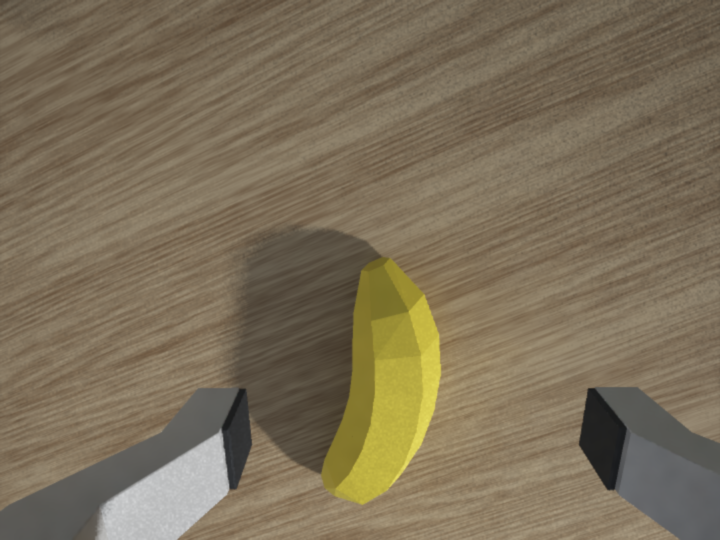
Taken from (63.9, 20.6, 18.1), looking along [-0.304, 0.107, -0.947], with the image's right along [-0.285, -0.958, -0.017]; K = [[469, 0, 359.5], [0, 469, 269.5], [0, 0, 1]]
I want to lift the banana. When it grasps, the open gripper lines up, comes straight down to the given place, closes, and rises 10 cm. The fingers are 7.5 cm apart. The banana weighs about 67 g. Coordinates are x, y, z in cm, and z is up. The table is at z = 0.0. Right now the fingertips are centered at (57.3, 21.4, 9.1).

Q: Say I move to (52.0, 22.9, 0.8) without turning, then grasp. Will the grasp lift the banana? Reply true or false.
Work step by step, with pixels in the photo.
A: Open fingertips: (306, 405) and (481, 404)
Their height above the table: 0.8 cm
Way in: clear.
The fingers overlap it by 2.3 cm from their tips.
Width at the pads: 3.9 cm
Once gripped, the pads press on it about 10° from head-on.
Weight: about 67 g
Center of mass: (382, 400), 0.6 cm horizontally from the middle of where it's gripped
The pads can hold that.
Answer: true
